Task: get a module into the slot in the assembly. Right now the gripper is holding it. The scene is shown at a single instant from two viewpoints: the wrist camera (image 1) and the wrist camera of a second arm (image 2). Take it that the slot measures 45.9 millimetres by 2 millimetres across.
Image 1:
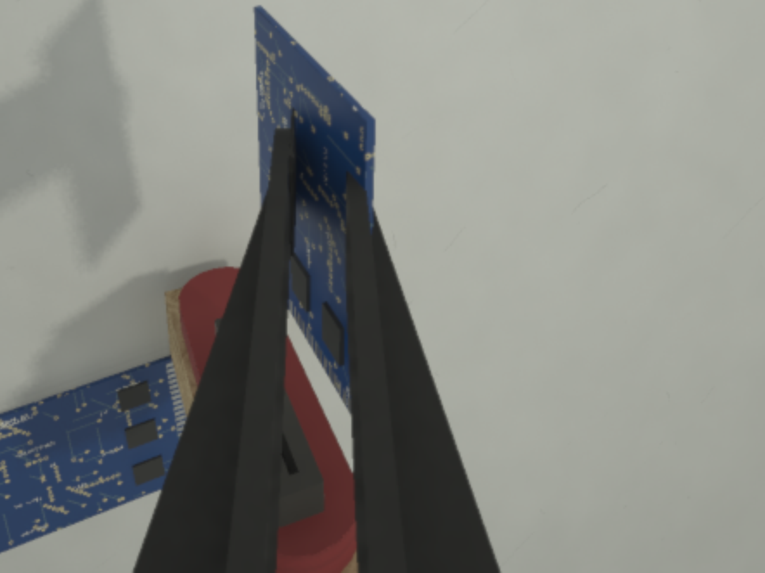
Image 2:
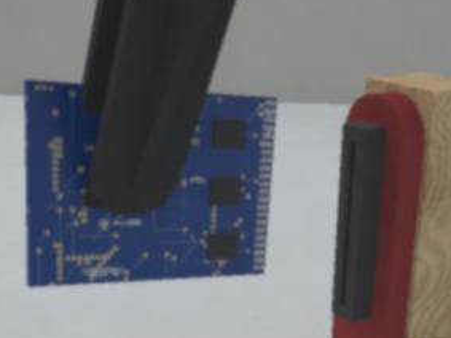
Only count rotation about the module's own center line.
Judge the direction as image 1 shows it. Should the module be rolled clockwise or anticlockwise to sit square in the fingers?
clockwise
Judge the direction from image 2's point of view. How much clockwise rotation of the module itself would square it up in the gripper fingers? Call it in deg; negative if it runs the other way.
27
